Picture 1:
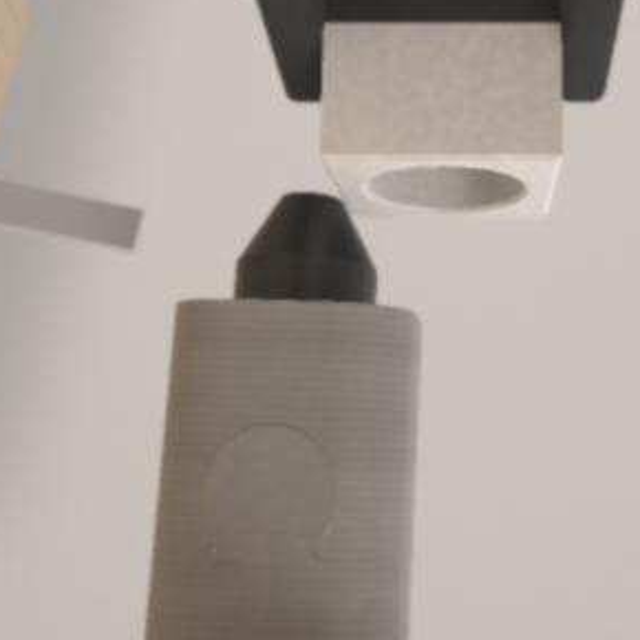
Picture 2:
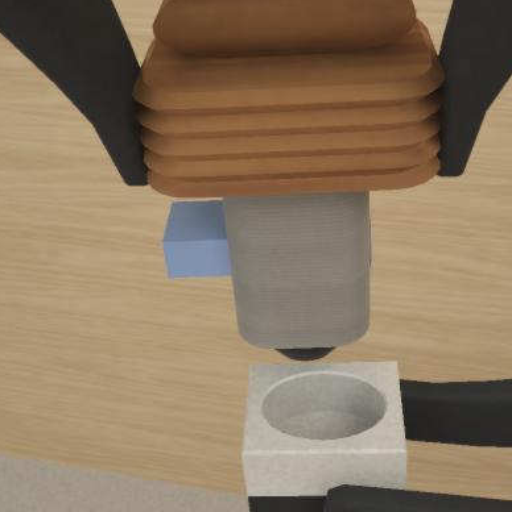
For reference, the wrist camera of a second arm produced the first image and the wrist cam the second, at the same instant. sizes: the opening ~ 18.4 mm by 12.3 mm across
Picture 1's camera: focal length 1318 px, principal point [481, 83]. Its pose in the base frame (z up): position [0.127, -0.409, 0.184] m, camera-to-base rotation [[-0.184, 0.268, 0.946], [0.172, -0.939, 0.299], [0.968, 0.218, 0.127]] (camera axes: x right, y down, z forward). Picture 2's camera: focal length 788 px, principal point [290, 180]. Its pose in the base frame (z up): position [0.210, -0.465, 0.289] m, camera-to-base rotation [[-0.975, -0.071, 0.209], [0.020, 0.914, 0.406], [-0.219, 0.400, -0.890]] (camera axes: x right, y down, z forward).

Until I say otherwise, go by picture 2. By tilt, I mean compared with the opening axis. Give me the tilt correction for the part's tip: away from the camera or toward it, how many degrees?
Away from the camera, 2°
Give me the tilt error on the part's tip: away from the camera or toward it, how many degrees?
Toward the camera, 2°
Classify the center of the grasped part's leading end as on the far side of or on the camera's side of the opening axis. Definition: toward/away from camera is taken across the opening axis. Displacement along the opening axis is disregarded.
Far side
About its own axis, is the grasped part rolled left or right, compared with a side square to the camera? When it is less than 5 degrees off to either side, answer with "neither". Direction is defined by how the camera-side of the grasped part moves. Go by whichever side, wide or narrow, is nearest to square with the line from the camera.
neither
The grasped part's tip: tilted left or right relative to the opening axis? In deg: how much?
0 degrees
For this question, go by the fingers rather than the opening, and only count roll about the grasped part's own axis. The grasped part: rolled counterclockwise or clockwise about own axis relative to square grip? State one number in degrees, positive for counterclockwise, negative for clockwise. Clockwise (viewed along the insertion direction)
0
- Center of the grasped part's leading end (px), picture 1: [312, 201]
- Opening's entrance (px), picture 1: [445, 191]
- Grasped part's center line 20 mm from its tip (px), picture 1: [295, 458]
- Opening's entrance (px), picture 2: [323, 403]
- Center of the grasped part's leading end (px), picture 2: [306, 349]
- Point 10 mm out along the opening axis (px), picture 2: [320, 356]
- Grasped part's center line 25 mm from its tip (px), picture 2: [298, 222]
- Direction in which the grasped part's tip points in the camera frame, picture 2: [0.06, 0.85, 0.53]
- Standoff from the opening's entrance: 0 mm
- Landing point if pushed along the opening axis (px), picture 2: [306, 350]
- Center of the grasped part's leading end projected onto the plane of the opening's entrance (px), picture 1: [312, 198]
